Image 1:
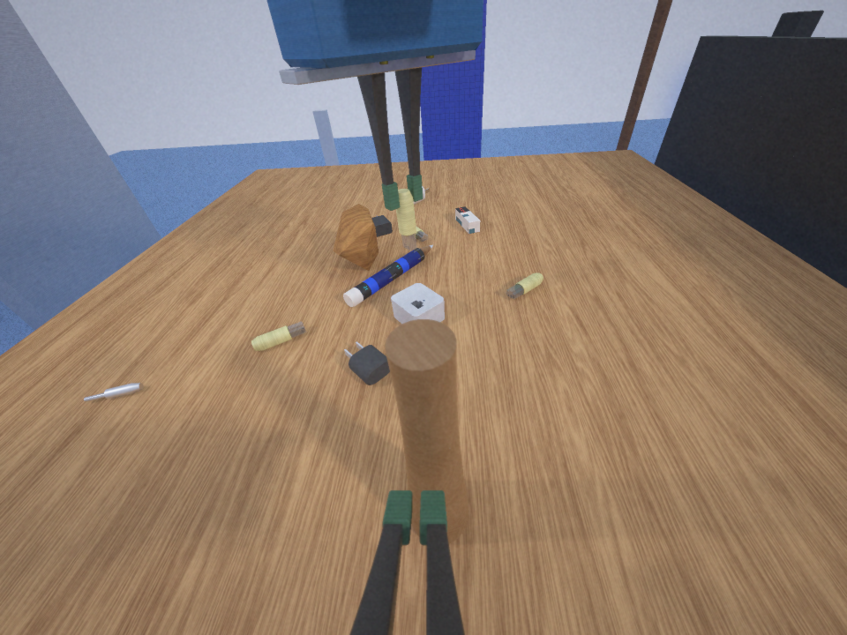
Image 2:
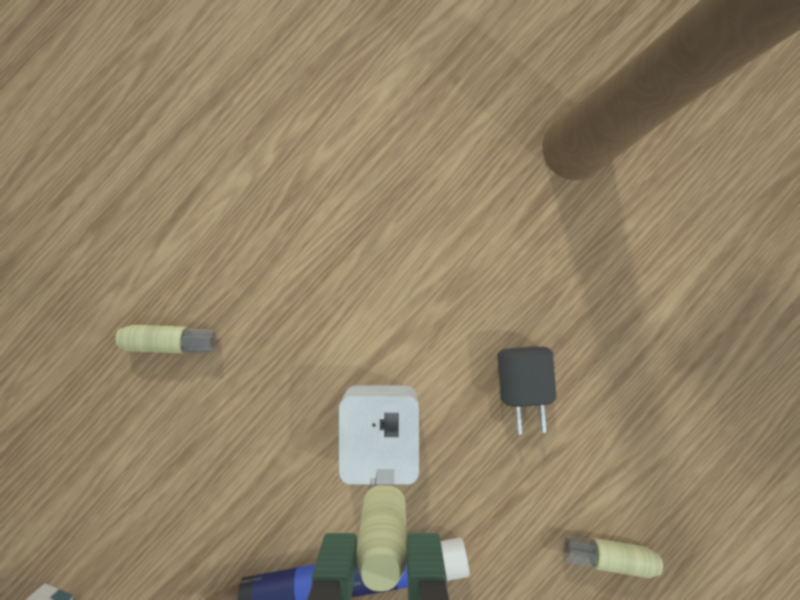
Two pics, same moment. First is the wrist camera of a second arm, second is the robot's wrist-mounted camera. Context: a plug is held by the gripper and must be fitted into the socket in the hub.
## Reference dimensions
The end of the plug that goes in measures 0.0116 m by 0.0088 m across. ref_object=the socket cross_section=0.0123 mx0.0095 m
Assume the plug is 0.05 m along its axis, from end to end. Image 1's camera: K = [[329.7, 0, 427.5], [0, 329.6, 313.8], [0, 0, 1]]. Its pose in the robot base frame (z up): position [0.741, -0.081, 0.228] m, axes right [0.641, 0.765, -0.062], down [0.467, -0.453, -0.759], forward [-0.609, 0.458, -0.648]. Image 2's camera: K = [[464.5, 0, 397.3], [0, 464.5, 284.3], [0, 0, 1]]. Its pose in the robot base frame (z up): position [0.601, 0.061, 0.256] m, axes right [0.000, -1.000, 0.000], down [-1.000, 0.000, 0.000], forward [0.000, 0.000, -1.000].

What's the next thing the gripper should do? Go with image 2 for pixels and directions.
Move the plug 1.1 mm right and 3.6 mm towards the camera. Then guide it straight in.
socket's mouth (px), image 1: (417, 304)
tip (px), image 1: (410, 247)
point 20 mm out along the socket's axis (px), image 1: (415, 288)
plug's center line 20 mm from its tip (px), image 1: (407, 226)
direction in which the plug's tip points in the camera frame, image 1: [0.08, 0.77, 0.63]
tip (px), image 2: (385, 484)
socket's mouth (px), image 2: (391, 424)
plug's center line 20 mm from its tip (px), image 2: (384, 512)
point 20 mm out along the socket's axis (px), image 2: (390, 438)
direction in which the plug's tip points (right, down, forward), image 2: [0.00, -0.03, 1.00]
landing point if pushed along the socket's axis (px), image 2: (388, 431)
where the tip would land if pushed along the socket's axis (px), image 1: (416, 302)

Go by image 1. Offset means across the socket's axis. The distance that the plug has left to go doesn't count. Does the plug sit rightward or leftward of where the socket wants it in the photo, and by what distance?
Leftward, 0.9 mm

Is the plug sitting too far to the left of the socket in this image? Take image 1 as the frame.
Yes
